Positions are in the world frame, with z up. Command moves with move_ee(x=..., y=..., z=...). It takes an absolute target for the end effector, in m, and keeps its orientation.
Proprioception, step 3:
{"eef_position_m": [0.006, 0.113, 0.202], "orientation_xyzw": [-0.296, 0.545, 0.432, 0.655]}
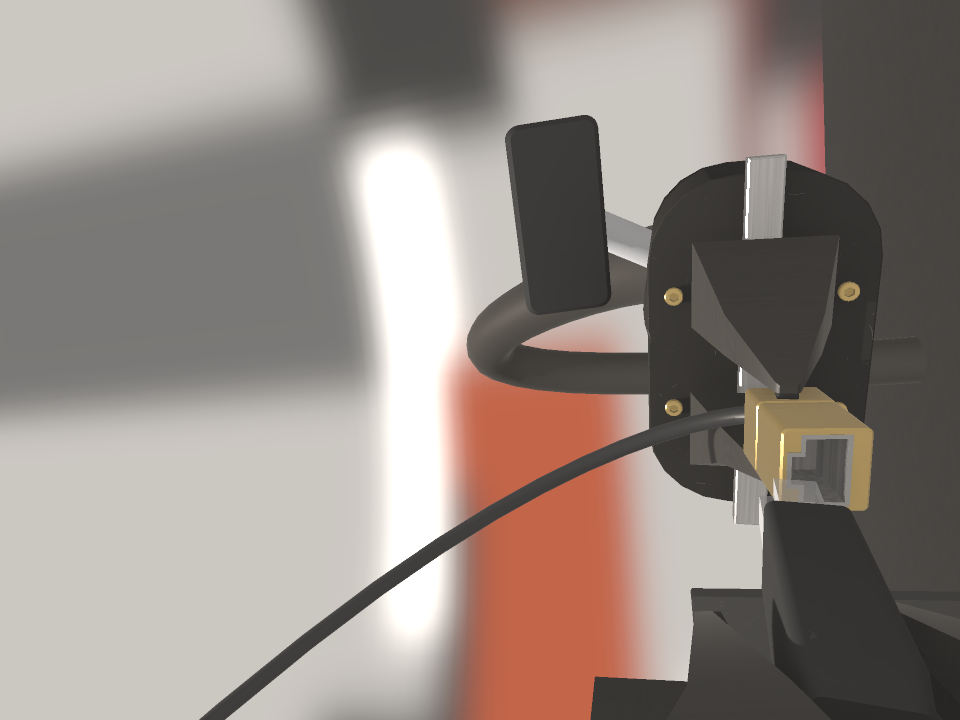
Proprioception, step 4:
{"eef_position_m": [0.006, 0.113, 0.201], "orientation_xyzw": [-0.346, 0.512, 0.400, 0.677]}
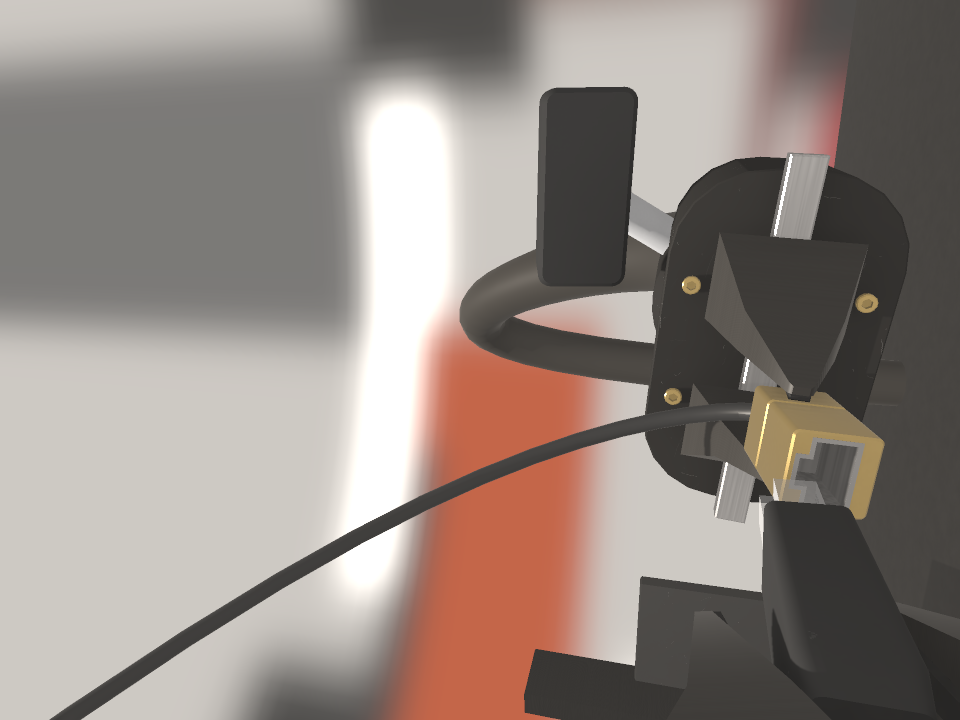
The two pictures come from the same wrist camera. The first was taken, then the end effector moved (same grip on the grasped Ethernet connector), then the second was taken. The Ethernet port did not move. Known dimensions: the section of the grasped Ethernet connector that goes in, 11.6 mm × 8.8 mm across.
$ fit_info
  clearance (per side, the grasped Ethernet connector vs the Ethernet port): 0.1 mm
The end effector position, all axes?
[0.006, 0.113, 0.201]

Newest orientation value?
[-0.346, 0.512, 0.400, 0.677]
